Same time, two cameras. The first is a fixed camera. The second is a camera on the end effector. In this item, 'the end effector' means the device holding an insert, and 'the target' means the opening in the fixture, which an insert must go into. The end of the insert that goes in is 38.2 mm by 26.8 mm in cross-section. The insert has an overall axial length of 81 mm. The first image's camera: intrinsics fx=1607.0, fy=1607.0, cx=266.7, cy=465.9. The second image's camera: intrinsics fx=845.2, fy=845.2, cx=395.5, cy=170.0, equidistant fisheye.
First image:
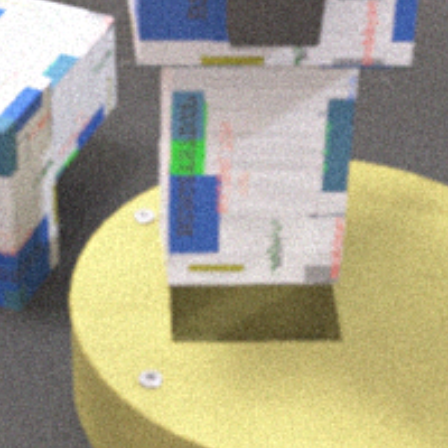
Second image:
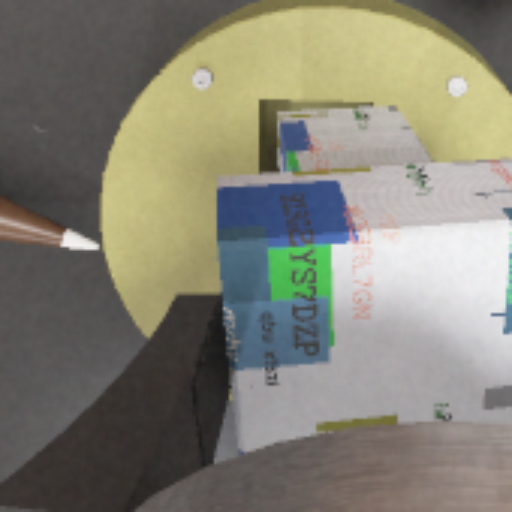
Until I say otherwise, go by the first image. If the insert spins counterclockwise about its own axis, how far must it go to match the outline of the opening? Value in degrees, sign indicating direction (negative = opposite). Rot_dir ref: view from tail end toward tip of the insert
-2.4
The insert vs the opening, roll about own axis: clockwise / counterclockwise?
counterclockwise
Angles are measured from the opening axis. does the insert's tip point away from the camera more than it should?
no
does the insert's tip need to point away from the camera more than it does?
yes
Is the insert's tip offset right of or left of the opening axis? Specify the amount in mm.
left, 2.0 mm
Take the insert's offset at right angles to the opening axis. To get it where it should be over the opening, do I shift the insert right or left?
right
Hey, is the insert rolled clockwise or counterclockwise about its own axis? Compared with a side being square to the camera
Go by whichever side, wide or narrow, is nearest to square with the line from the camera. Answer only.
counterclockwise
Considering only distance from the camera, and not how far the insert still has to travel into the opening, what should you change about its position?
Move it closer to the camera
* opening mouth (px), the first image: (253, 304)
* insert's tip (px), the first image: (246, 258)
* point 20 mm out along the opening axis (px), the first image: (257, 233)
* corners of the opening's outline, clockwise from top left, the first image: (167, 268), (330, 268), (342, 341), (171, 342)
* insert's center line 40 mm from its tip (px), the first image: (255, 92)
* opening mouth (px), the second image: (314, 177)
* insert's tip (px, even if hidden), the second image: (337, 185)
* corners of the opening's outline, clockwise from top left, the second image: (258, 99), (373, 102), (367, 249), (259, 246)
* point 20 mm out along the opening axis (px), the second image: (311, 209)
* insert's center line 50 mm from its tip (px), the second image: (376, 290)
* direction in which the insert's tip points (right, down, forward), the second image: [-0.20, -0.36, 0.91]
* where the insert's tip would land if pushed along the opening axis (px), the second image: (337, 172)
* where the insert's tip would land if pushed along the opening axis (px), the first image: (245, 289)
